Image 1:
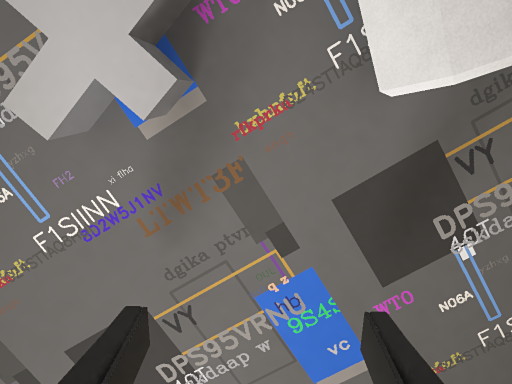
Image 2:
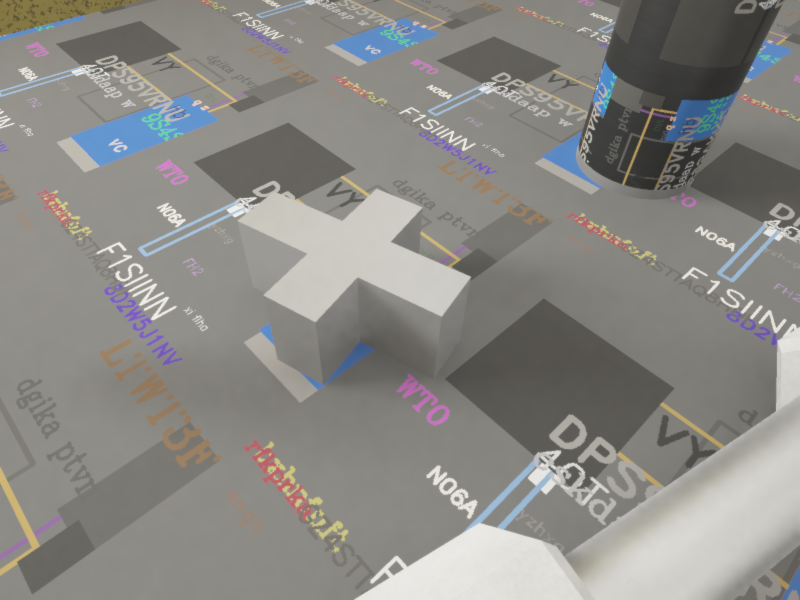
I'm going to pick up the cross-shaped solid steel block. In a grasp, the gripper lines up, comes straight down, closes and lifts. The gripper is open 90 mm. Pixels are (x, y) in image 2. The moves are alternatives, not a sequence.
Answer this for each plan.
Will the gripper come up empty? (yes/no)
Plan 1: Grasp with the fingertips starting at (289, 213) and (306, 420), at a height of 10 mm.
no
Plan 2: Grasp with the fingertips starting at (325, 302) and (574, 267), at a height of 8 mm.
yes
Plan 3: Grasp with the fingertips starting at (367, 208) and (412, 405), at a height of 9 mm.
no
